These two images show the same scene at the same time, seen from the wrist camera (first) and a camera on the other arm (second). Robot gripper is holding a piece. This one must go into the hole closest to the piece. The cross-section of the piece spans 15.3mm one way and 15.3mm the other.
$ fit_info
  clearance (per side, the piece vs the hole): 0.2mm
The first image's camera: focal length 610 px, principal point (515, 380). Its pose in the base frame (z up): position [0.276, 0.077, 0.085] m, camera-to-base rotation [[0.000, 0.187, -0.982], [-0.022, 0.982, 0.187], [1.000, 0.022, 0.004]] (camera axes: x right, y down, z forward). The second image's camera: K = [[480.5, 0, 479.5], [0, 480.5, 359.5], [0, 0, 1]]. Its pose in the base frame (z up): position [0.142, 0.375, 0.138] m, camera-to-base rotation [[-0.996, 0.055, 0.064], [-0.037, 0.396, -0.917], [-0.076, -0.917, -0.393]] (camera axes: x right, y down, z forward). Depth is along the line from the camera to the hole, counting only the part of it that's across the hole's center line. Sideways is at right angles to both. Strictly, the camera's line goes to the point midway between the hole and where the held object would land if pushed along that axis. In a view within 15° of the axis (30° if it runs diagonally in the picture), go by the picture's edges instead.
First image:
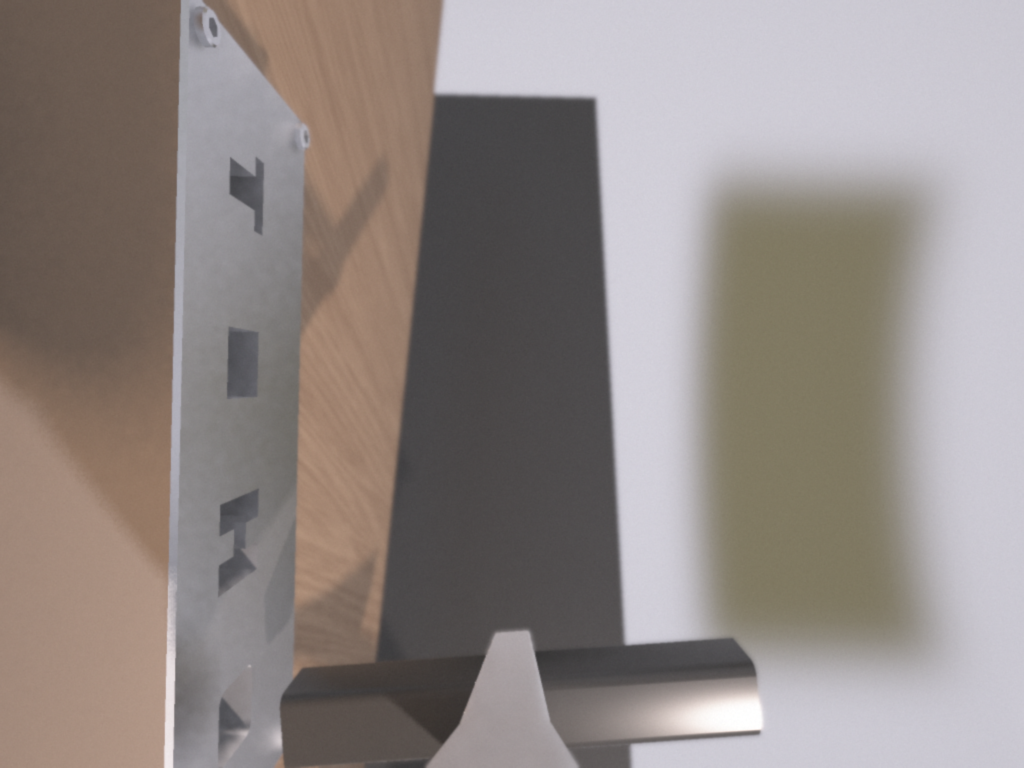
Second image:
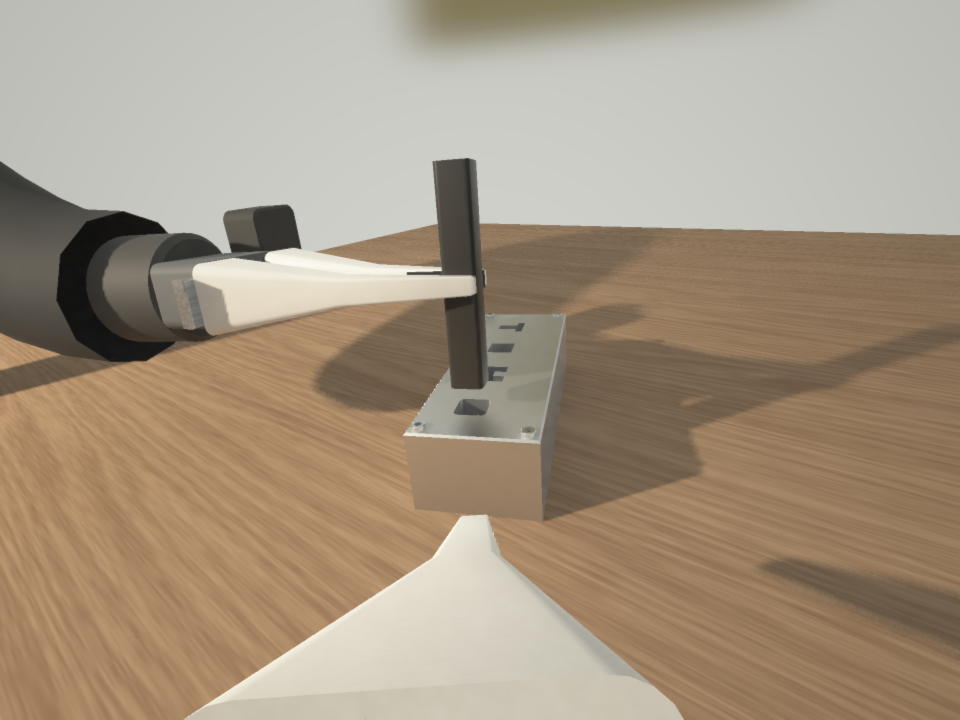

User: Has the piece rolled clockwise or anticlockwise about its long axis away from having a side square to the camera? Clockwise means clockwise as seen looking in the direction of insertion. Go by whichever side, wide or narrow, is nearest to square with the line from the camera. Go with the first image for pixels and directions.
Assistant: Anticlockwise

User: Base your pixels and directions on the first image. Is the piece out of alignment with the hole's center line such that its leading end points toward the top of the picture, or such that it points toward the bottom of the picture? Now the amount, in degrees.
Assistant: 4° down

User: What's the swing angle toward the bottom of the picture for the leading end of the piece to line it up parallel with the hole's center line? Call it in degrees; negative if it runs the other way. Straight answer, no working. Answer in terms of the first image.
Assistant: -4

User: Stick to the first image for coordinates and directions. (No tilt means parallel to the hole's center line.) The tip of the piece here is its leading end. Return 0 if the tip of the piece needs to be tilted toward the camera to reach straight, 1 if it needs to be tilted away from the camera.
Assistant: 0

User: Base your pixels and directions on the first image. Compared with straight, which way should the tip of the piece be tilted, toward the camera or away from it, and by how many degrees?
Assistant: Toward the camera, 3°
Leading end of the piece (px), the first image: (295, 715)
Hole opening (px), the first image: (236, 714)
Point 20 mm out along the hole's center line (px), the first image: (329, 716)
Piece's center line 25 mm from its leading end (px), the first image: (411, 707)
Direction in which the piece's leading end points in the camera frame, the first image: [-1.00, 0.07, 0.00]
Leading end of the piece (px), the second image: (470, 383)
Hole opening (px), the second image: (472, 407)
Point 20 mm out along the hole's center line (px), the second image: (468, 369)
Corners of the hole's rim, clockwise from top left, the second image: (460, 398), (491, 399), (484, 416), (452, 414)
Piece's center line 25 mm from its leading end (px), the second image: (466, 331)
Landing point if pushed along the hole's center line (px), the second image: (472, 406)
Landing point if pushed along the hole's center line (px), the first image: (235, 714)

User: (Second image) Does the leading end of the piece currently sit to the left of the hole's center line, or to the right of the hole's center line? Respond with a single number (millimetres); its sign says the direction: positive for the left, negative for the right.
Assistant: 0.0
